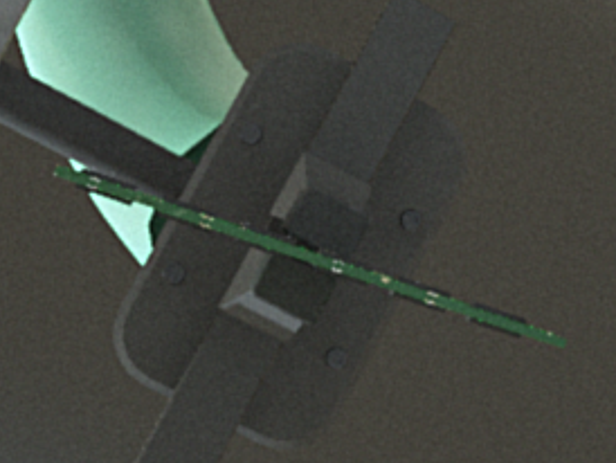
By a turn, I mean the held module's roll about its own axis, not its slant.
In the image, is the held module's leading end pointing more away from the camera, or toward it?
toward
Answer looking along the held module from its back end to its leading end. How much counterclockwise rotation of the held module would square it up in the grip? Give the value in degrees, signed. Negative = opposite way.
9
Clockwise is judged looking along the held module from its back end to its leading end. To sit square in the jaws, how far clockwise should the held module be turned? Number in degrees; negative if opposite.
-9
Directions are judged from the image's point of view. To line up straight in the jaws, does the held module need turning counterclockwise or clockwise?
clockwise
